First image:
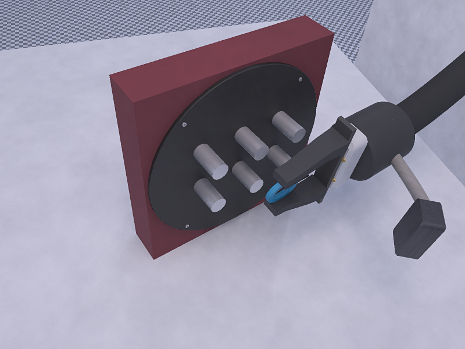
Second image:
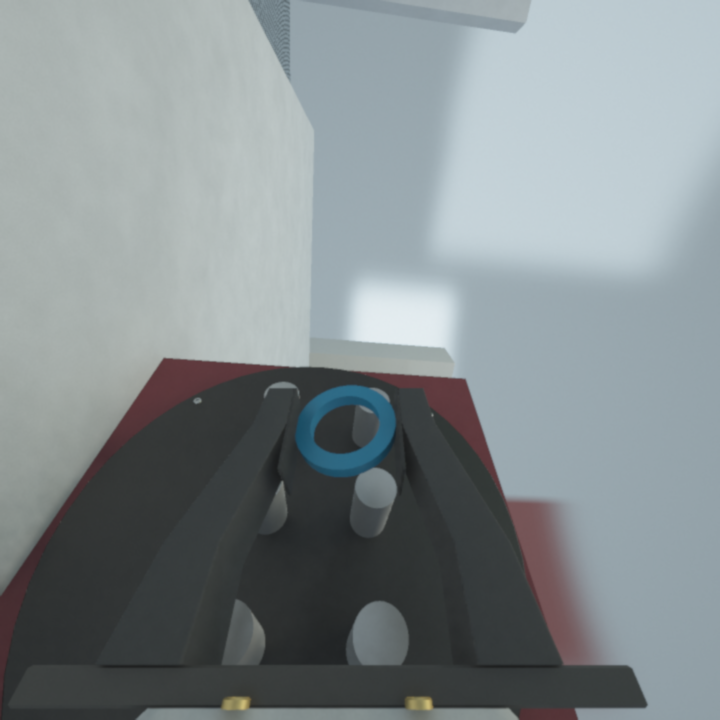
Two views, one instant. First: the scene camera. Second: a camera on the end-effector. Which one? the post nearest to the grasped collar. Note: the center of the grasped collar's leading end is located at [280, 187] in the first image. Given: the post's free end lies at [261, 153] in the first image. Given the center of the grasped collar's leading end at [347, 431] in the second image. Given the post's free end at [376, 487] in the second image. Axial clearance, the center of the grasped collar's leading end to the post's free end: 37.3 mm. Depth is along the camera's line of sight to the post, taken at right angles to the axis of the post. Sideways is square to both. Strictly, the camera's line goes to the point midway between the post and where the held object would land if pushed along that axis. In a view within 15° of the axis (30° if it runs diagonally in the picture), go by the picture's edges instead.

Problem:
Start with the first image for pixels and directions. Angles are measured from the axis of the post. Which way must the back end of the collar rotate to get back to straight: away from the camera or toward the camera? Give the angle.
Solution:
Toward the camera, 11°

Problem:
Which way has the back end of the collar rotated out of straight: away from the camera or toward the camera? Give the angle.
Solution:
Away from the camera, 11°

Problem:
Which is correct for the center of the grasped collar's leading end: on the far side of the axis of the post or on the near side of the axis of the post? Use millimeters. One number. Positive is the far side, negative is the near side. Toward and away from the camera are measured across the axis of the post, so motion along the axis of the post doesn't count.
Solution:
11

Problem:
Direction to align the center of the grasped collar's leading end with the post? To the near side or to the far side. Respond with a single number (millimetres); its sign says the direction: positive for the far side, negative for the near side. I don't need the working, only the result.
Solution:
-11
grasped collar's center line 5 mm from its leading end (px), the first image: [283, 191]
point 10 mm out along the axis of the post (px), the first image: [267, 158]
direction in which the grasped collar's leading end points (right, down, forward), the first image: [-0.55, -0.75, 0.37]
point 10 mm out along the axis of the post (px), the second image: [378, 476]
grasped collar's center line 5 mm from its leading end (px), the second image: [345, 423]
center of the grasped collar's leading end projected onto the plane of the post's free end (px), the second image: [341, 479]
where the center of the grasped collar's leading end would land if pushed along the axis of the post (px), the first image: [257, 164]

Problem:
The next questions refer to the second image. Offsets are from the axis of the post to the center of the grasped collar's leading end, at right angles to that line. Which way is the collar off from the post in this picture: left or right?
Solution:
left

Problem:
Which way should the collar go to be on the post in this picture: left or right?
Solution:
right
